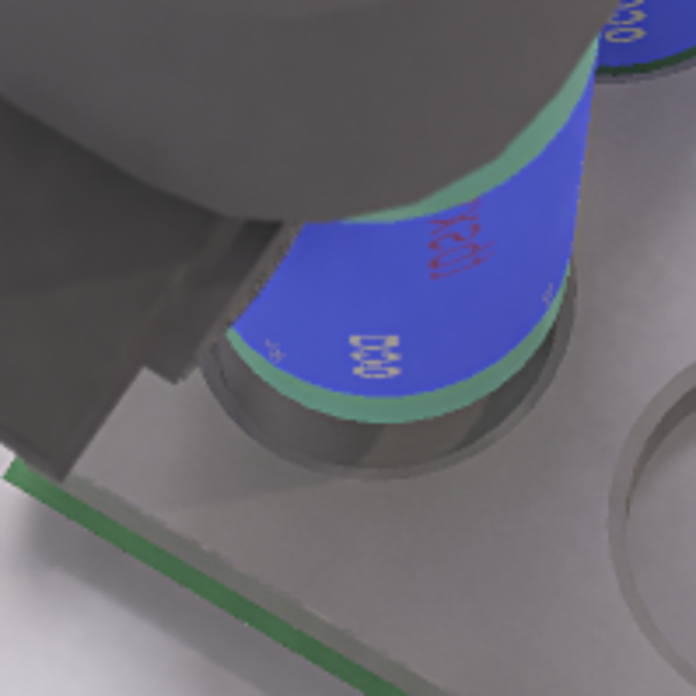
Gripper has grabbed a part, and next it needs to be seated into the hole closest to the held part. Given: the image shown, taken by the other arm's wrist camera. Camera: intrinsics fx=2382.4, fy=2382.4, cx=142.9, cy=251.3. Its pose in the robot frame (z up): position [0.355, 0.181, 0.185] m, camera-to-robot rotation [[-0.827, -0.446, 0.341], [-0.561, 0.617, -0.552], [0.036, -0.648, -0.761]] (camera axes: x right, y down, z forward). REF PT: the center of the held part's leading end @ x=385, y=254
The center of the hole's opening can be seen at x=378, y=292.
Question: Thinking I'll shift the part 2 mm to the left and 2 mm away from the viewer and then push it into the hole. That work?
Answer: Not yet. Tilt the part's rear end 4° to the left, pivoting on its leading end. Then make that move, and guide it straight in.
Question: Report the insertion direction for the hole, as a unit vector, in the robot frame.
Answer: [0.00, -0.39, -0.92]
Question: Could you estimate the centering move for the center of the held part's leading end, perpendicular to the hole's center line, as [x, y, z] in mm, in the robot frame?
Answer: [3.1, -0.2, 0.1]
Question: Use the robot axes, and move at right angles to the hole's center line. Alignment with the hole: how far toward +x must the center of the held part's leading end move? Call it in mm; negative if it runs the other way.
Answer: 3
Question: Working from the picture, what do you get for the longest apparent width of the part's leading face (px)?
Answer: 329 px
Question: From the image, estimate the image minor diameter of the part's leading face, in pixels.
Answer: 303 px
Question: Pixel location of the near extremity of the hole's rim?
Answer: x=423, y=458
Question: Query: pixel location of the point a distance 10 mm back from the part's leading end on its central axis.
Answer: x=383, y=222
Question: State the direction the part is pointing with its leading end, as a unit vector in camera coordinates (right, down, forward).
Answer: [0.12, 0.36, 0.92]
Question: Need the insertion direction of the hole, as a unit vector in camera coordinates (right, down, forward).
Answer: [0.19, 0.36, 0.92]
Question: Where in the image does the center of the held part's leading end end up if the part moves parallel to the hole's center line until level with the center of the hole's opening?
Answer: x=398, y=305
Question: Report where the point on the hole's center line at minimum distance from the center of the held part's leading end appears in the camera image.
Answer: x=364, y=241
